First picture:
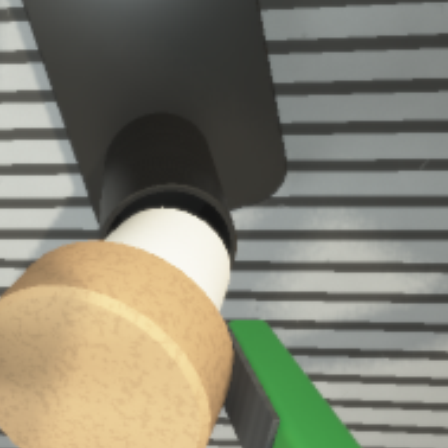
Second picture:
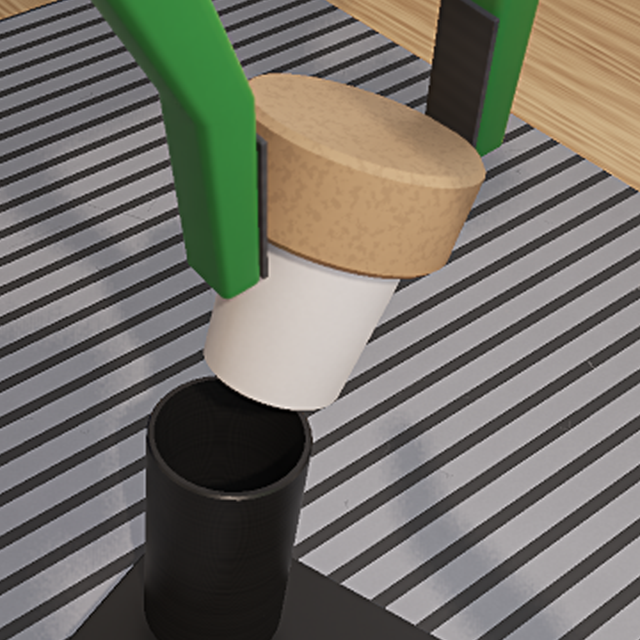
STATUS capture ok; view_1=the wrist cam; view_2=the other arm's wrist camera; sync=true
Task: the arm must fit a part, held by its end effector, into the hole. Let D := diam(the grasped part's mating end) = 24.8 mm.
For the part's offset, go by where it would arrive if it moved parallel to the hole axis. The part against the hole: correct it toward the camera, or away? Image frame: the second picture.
away

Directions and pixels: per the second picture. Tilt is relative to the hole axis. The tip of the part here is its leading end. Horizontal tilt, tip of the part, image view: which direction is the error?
Left

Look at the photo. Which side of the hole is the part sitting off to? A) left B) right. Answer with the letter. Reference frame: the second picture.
B

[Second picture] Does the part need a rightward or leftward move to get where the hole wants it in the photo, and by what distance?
Leftward, 5.5 mm

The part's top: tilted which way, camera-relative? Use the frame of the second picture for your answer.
Away from the camera.

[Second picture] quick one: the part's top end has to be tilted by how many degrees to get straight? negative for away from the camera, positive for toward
+16°
